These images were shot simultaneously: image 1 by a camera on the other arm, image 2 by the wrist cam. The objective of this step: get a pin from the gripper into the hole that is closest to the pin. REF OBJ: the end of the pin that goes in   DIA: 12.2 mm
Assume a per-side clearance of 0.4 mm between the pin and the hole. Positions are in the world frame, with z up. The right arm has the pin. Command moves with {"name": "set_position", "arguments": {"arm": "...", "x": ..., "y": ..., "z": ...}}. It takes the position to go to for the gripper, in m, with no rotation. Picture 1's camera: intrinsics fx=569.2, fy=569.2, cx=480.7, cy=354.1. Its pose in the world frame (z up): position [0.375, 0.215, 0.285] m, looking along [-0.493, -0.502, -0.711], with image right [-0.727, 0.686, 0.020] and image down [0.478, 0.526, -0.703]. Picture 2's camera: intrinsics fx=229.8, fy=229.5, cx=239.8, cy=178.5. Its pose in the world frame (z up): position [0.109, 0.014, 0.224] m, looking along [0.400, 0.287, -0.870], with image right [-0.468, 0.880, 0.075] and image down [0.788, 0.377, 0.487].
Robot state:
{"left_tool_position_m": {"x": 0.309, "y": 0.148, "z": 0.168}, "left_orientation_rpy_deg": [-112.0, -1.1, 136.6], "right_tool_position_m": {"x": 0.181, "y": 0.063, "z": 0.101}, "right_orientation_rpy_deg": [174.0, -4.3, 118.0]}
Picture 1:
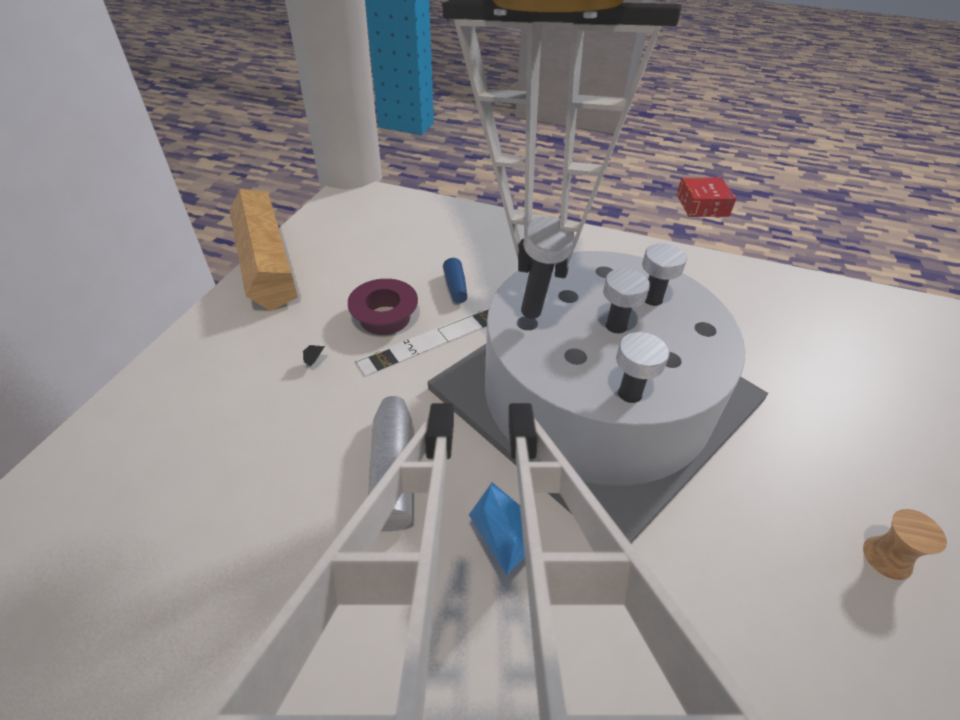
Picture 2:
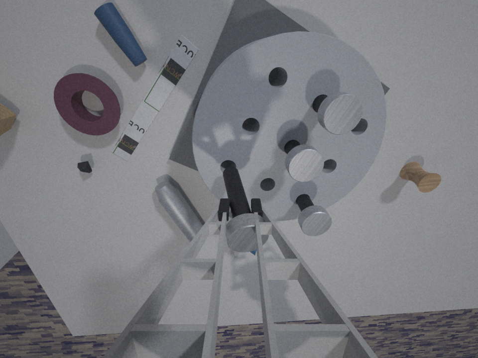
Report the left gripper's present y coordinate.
0.148 m
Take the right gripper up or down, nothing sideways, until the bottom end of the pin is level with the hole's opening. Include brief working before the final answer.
Now at {"x": 0.181, "y": 0.063, "z": 0.101}
Move by {"x": 0.000, "y": 0.000, "z": -0.010}
x: 0.181 + 0.000 = 0.181
y: 0.063 + 0.000 = 0.063
z: 0.101 - 0.010 = 0.091
So: {"name": "set_position", "arguments": {"arm": "right", "x": 0.181, "y": 0.063, "z": 0.091}}
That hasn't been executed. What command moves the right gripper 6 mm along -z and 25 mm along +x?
{"name": "set_position", "arguments": {"arm": "right", "x": 0.206, "y": 0.063, "z": 0.095}}
